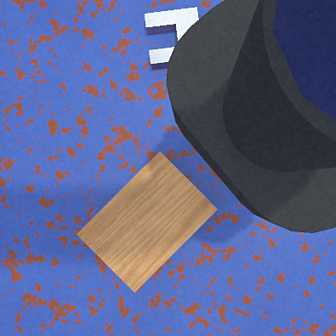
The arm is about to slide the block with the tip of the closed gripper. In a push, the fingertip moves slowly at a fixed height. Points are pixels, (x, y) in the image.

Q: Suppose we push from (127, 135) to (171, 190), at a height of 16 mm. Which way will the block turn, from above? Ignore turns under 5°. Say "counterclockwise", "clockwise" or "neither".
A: clockwise
